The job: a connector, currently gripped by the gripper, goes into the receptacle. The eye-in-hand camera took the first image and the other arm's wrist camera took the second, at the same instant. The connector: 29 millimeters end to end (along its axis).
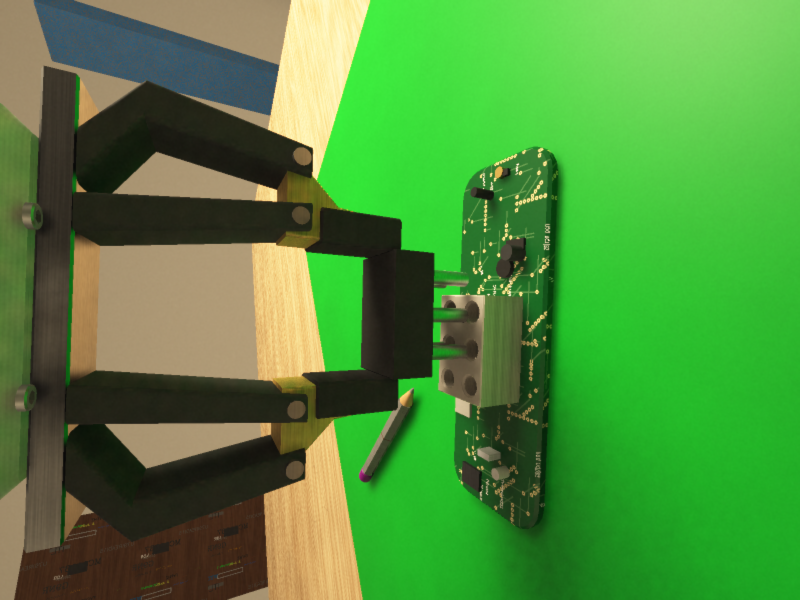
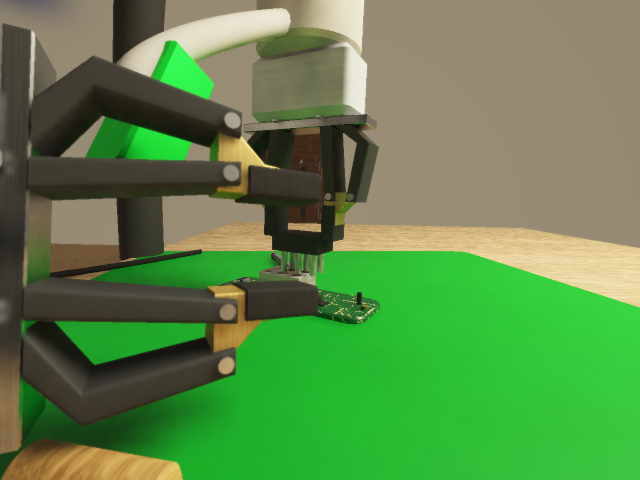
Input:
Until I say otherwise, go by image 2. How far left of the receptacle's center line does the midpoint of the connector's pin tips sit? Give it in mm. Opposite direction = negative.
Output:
-11

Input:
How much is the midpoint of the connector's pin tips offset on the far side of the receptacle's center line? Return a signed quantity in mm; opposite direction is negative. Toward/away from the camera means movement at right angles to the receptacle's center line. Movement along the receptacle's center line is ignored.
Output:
-3

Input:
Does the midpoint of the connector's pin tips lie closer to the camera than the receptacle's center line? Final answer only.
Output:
Yes
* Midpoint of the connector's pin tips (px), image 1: (453, 315)
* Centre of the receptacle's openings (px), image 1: (459, 347)
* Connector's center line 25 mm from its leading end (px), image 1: (388, 313)
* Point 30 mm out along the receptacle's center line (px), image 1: (379, 350)
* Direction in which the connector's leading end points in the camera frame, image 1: [0.89, 0.03, 0.45]
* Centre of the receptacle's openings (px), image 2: (287, 271)
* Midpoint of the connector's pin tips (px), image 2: (301, 271)
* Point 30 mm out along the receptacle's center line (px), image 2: (287, 231)
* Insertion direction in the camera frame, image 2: [-0.02, 0.99, 0.14]
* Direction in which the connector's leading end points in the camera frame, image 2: [-0.04, 0.99, 0.12]
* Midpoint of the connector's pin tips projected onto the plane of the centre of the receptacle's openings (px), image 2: (301, 272)
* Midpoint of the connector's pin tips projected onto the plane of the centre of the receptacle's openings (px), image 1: (454, 315)
